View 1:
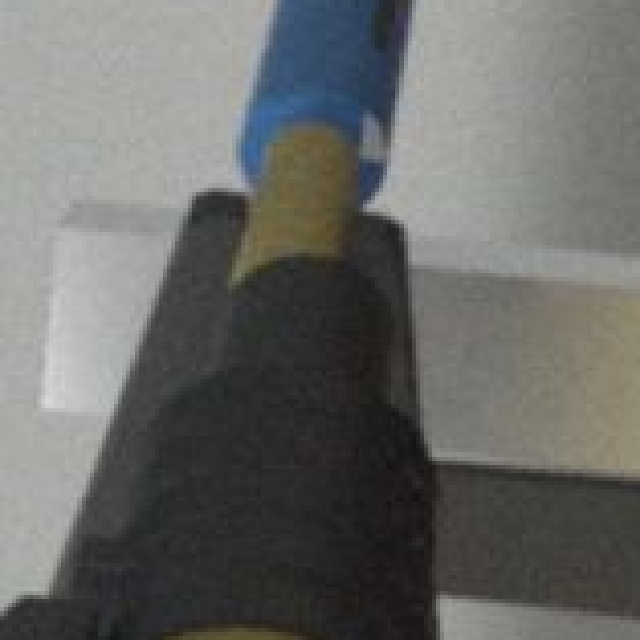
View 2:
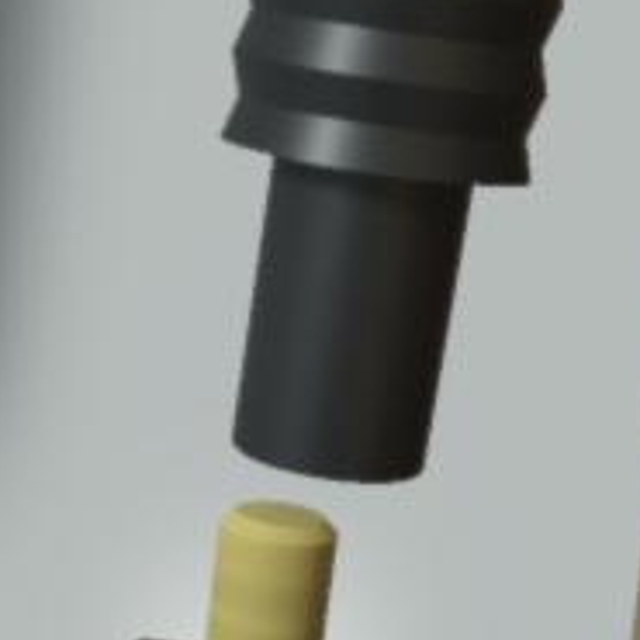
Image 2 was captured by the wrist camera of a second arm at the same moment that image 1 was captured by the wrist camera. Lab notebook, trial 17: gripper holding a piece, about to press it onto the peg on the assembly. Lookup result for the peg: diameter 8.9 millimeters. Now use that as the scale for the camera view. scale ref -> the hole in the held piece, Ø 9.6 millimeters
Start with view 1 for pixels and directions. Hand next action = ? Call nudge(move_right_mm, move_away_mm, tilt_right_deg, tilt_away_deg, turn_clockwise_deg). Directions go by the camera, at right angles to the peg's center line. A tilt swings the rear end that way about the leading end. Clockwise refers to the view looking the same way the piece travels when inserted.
nudge(-2.8, 3.2, -2, 0, 0)
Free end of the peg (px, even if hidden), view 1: [274, 327]
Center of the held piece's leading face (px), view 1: [308, 328]
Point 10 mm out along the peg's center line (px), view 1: [260, 393]
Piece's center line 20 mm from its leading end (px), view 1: [288, 471]
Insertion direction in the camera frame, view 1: [0.13, -0.53, 0.84]
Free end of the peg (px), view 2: [280, 513]
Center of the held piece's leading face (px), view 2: [326, 456]
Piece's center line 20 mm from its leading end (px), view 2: [369, 191]
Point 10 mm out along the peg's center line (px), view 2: [297, 382]
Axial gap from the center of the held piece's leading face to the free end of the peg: 4.0 mm
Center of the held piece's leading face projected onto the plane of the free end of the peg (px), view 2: [320, 508]
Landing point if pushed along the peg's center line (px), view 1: [313, 303]
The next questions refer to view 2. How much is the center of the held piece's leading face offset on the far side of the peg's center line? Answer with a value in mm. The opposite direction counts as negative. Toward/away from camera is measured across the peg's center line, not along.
3.0
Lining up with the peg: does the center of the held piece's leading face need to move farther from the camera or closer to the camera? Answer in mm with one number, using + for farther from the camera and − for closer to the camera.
-3.0
